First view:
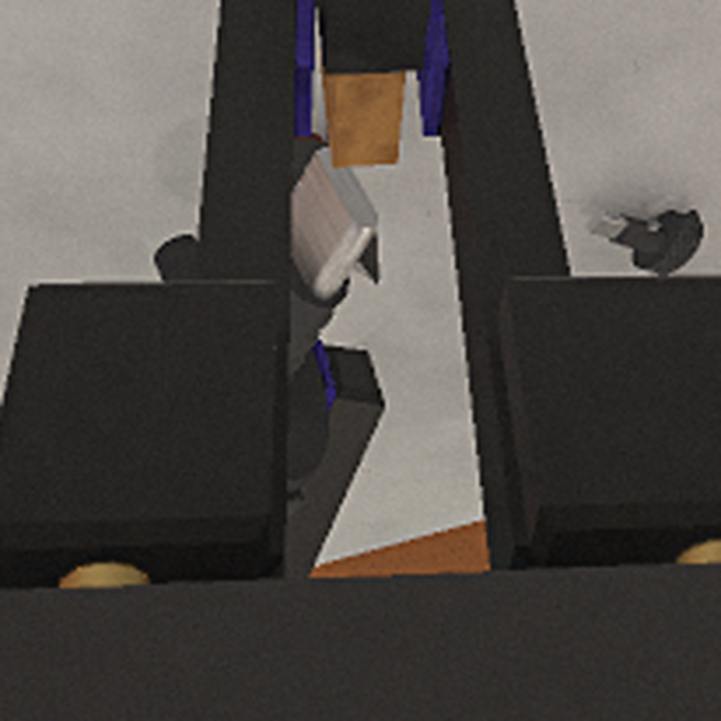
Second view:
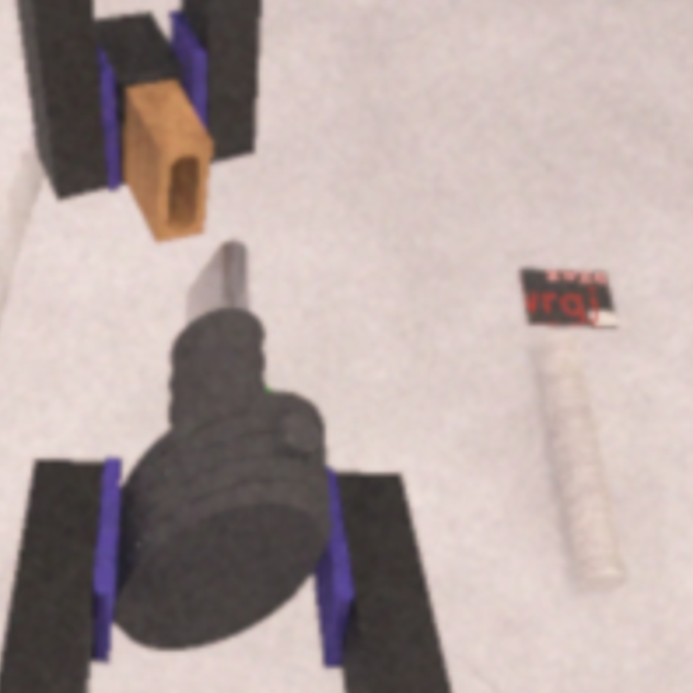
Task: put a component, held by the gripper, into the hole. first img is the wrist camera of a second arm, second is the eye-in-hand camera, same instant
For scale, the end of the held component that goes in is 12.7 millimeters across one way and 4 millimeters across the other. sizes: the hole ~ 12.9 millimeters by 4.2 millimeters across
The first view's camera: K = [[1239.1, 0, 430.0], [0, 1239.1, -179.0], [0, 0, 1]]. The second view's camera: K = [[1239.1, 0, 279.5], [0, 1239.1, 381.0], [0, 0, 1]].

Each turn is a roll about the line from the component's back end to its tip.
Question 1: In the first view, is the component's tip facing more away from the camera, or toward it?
toward
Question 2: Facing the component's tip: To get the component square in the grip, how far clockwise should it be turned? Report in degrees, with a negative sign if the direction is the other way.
+23
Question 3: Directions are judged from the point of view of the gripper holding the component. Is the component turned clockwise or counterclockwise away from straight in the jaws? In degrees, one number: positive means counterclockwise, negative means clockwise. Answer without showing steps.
-23
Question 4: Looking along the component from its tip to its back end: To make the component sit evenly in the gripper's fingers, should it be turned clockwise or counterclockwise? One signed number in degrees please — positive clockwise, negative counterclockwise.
+23
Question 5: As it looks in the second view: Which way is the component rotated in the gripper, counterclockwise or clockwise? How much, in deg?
23° clockwise
